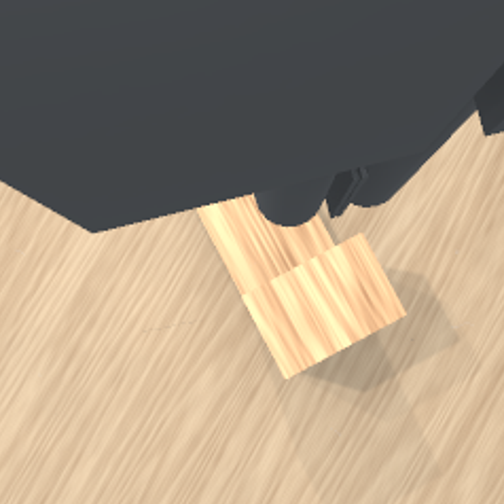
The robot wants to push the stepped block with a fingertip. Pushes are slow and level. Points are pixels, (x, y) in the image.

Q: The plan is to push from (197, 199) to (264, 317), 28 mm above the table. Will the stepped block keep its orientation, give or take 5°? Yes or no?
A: No
